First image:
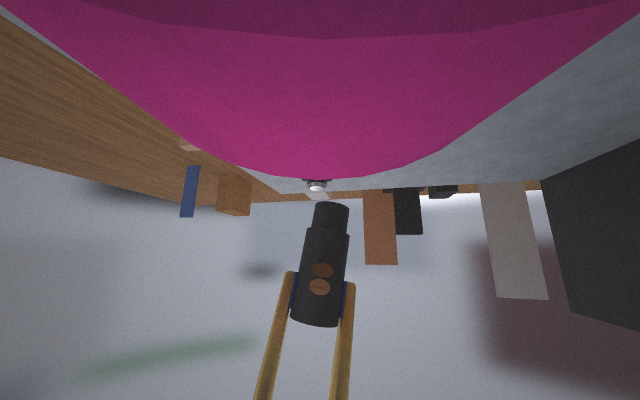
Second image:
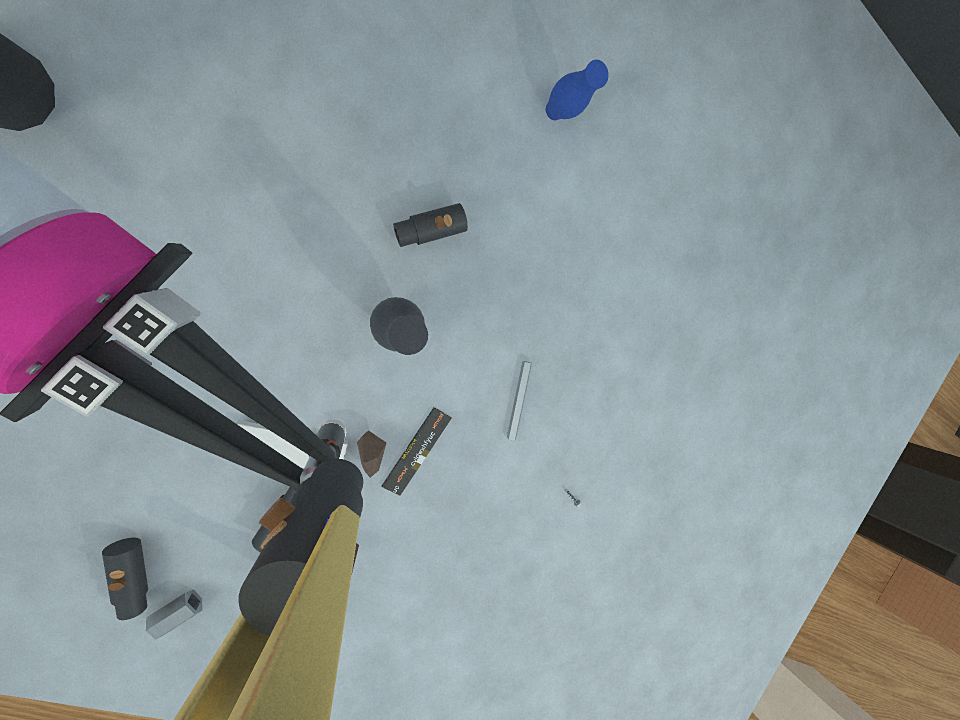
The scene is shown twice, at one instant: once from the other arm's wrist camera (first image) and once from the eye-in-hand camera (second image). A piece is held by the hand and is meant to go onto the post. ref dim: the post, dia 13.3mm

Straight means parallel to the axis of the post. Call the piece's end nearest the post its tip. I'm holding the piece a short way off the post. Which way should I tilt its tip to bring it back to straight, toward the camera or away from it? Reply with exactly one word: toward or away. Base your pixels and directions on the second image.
away

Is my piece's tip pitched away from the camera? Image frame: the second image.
No.

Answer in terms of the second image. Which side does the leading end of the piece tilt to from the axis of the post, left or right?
Right

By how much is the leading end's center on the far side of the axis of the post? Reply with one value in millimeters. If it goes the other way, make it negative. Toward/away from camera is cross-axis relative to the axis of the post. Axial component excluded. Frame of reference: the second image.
-7

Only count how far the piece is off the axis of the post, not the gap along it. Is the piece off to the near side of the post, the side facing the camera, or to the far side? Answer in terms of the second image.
near
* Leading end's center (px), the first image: [332, 207]
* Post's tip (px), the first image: [316, 188]
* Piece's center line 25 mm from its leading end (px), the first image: [326, 244]
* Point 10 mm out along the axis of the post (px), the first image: [316, 203]
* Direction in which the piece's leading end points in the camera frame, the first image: [0.17, -0.93, 0.31]
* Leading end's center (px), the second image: [337, 481]
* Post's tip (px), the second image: [314, 481]
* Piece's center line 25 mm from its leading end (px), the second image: [323, 514]
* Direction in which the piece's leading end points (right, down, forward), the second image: [-0.11, -0.24, 0.96]
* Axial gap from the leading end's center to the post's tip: 11 mm
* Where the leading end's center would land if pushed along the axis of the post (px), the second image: [339, 472]
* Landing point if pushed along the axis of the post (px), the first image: [332, 192]

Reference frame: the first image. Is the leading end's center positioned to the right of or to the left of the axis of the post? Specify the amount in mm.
10 mm right

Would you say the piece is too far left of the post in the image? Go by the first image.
No
